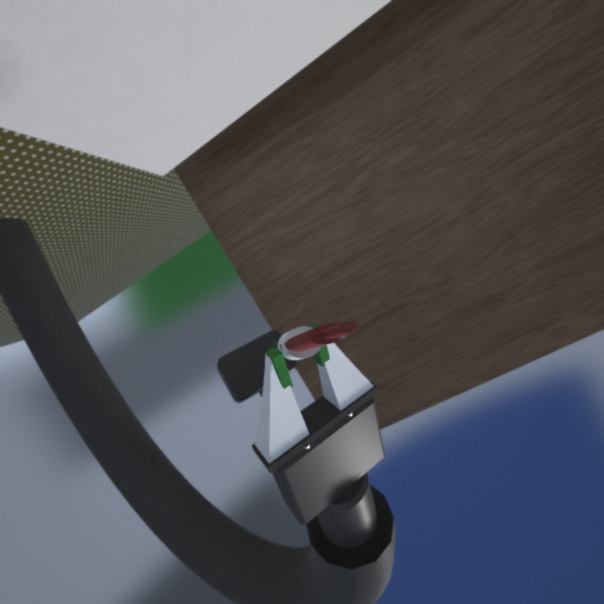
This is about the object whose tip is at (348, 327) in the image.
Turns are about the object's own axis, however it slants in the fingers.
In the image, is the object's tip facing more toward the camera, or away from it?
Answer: Toward
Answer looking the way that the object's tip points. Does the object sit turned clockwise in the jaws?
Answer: No
